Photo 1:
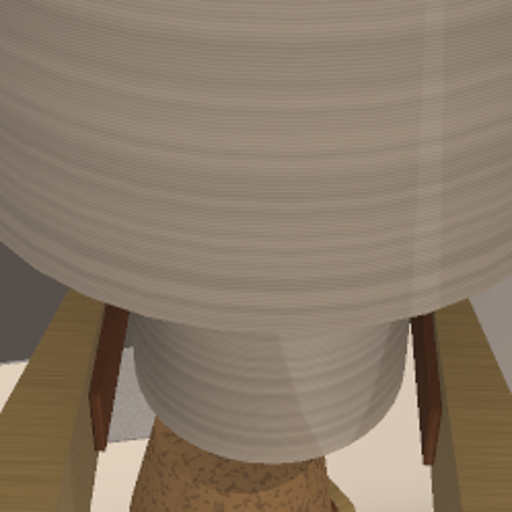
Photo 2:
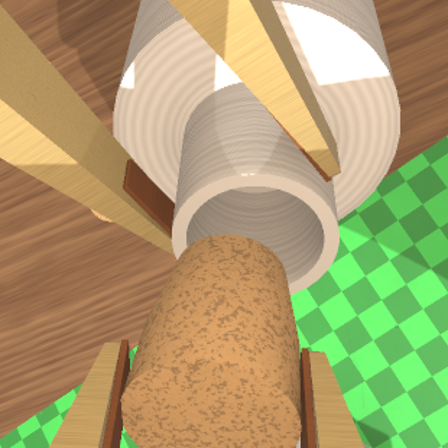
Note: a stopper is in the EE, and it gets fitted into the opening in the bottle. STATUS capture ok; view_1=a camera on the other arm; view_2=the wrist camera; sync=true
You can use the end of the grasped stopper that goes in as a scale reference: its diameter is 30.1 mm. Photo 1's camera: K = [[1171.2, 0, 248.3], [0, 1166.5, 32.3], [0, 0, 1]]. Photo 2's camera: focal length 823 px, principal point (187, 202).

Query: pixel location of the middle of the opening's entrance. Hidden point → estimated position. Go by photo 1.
(269, 350)

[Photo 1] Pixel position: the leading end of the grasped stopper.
(238, 424)

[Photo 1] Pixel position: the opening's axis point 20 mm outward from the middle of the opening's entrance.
(267, 446)

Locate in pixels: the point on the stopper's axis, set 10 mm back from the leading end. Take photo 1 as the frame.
(234, 472)

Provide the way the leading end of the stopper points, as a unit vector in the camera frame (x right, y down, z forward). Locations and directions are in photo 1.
[0.06, -0.87, -0.49]

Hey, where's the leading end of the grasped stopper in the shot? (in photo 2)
(230, 277)

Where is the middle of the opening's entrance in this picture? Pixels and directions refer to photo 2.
(254, 241)

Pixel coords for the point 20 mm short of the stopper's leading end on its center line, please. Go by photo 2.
(220, 348)

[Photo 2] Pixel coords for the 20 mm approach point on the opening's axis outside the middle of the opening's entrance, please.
(254, 305)

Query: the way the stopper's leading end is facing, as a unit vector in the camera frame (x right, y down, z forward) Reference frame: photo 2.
[0.14, -0.61, 0.78]

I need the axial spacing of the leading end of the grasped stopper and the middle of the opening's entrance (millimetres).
11.8

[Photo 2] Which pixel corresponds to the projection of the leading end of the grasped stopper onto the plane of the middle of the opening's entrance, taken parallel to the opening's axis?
(231, 240)

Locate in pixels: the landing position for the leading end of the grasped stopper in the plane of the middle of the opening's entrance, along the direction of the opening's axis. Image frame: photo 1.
(238, 365)

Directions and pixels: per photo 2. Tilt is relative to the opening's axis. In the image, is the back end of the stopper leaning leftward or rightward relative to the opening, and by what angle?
Leftward, 4°

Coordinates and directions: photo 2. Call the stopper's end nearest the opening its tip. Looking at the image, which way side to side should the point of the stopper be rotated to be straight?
Left

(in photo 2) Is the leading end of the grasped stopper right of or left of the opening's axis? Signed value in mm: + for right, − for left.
-5.1
